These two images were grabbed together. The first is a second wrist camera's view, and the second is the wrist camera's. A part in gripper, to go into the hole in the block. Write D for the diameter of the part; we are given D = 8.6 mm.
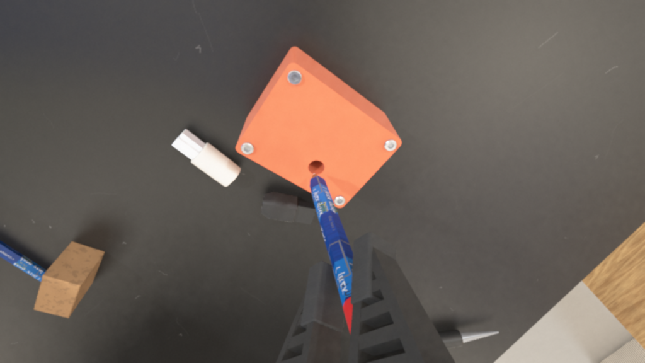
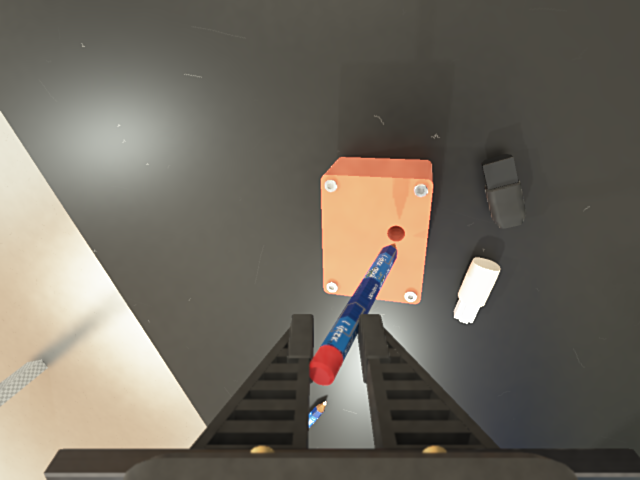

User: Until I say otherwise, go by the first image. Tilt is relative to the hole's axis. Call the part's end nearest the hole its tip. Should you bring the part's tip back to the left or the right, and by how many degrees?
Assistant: The right, 7°

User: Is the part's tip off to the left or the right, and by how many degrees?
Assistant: The left, 7°

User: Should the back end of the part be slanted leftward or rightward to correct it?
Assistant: It should be slanted leftward.

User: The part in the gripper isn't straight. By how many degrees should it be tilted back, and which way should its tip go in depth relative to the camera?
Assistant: 6°, tip toward the camera

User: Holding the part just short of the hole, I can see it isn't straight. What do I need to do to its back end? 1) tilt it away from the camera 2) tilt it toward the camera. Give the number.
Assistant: 1

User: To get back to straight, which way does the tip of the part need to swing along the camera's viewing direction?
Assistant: Toward the camera

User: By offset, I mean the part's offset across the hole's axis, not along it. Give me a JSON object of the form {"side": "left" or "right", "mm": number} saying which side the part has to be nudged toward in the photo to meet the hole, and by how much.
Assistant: {"side": "right", "mm": 1}

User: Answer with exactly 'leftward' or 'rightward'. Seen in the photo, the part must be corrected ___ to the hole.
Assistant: rightward

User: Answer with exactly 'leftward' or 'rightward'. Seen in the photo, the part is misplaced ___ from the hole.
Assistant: leftward

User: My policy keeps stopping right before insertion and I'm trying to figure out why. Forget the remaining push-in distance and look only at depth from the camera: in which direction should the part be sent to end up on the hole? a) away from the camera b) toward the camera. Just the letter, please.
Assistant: a

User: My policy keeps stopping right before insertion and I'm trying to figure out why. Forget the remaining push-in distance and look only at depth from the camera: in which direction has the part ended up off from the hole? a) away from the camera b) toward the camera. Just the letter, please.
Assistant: b

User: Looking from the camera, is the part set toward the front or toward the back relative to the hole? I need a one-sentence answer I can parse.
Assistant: It is set toward the front.
